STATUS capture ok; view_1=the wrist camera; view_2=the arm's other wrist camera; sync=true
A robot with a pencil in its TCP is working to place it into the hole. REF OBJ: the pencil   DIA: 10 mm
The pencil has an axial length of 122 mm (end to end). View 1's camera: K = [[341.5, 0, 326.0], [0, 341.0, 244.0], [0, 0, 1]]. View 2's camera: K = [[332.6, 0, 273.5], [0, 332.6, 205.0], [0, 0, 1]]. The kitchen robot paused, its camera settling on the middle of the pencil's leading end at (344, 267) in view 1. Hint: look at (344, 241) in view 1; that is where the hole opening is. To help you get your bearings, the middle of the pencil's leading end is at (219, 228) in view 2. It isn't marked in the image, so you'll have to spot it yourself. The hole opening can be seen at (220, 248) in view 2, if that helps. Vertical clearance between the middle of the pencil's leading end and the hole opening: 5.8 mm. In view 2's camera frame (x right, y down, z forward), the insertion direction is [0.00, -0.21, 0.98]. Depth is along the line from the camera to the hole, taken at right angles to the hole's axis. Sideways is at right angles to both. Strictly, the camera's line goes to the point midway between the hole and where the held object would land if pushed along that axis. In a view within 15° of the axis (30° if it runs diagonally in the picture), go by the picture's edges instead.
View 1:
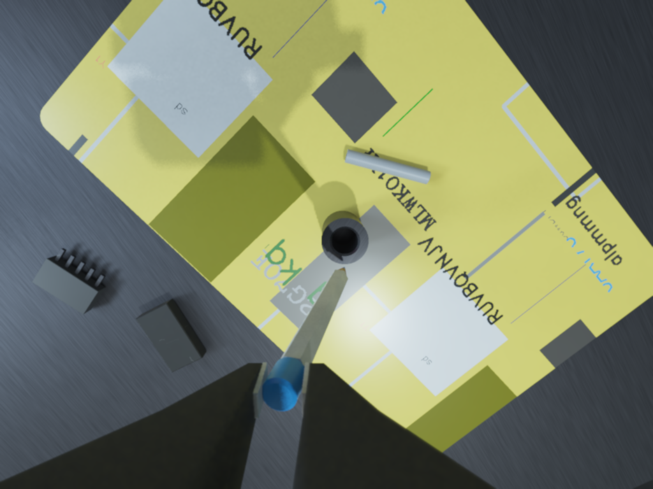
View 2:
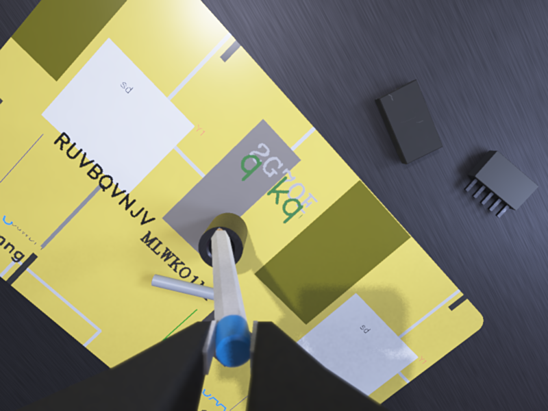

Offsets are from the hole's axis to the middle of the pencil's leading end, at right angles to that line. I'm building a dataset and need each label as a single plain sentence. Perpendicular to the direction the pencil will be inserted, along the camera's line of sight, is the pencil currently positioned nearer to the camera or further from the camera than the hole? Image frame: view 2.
It is positioned nearer to the camera.
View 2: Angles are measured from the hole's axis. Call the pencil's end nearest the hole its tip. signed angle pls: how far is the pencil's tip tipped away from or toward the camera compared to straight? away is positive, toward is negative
+5°
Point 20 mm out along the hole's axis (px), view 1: (346, 248)
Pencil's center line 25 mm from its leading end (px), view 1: (337, 280)
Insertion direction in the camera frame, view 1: [0.00, -0.21, 0.98]
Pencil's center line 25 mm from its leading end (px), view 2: (220, 241)
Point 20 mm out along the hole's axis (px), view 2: (215, 259)
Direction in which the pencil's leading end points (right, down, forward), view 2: [-0.19, -0.21, 0.96]
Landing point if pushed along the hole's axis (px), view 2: (220, 225)
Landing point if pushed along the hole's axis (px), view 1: (343, 265)
